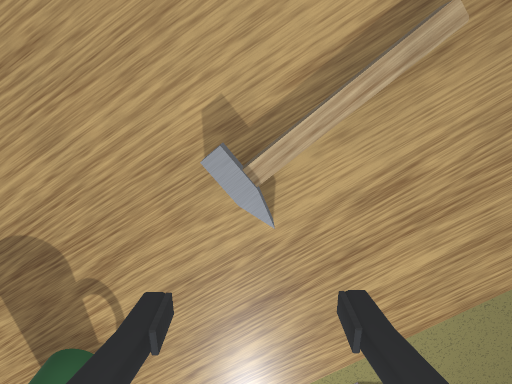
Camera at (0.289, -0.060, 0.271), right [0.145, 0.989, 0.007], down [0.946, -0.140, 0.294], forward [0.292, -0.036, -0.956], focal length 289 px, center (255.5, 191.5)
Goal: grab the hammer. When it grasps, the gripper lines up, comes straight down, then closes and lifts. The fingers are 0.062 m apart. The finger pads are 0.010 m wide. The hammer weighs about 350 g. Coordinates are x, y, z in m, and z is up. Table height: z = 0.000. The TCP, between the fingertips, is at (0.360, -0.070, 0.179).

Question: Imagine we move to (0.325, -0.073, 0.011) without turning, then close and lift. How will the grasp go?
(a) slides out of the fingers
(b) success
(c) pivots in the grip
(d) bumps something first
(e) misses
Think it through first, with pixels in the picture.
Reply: Open fingertips: (210, 148) and (279, 147)
Their height above the table: 0.011 m
Way in: a finger hits the hammer at (208, 155).
Answer: d

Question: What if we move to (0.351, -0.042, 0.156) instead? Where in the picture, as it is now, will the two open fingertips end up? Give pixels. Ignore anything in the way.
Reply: (242, 243) and (383, 242)

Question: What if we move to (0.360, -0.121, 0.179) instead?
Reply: (41, 320) and (202, 318)

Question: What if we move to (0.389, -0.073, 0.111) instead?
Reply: (207, 271) and (305, 270)

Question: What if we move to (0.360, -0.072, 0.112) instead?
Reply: (198, 229) and (301, 228)
